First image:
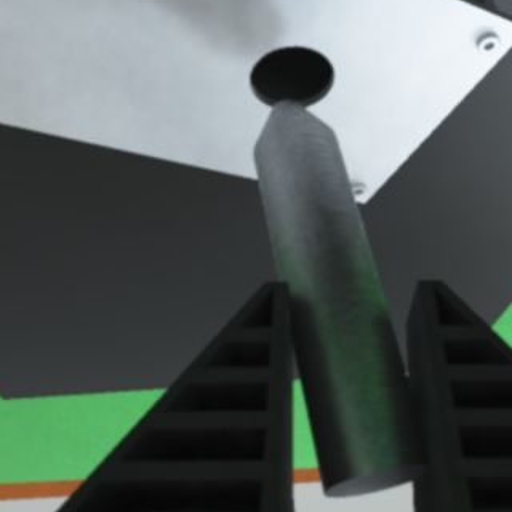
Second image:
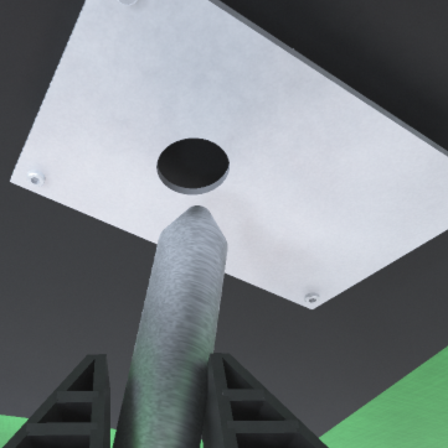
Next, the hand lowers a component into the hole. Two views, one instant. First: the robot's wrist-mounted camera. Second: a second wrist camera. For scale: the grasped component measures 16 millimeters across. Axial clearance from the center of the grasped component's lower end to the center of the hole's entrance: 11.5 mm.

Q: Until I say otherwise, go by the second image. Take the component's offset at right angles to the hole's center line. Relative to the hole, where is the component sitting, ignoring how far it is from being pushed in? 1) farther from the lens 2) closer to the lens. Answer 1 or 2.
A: 1
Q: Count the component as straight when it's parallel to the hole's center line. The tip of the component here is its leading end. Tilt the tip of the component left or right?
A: Left
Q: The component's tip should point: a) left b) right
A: a
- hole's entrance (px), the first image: [292, 79]
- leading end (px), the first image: [286, 111]
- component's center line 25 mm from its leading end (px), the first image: [312, 216]
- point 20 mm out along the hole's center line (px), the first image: [301, 156]
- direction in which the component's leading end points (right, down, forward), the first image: [-0.21, -0.86, 0.47]
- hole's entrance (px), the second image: [192, 168]
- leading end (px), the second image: [198, 214]
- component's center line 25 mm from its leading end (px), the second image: [182, 300]
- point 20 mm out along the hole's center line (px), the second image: [189, 231]
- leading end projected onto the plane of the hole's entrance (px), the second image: [199, 179]
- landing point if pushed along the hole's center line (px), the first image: [281, 67]
